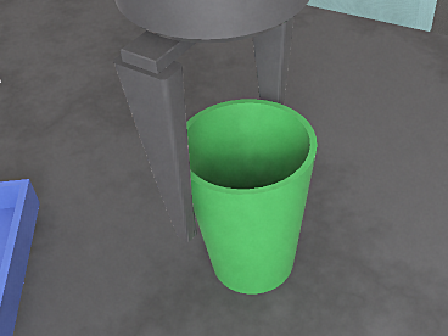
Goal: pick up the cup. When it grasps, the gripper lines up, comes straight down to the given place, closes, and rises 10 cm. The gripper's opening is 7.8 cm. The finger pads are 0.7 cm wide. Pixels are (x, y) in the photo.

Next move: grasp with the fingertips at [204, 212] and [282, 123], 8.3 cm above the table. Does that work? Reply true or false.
true
